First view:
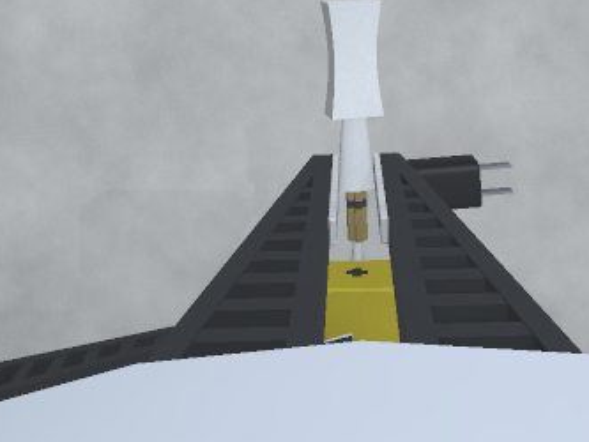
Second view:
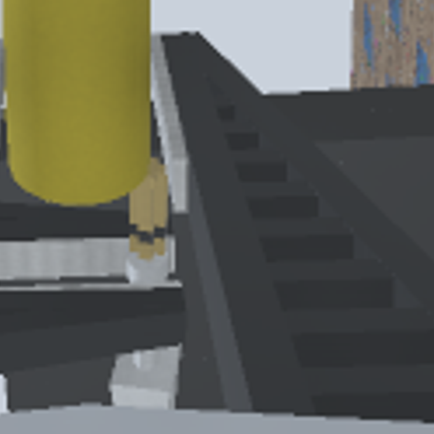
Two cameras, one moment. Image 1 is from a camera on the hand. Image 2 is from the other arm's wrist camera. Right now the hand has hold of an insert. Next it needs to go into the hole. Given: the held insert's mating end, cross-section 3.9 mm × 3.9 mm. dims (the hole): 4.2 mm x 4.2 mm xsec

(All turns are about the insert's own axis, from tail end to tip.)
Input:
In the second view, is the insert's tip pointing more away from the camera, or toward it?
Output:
Toward
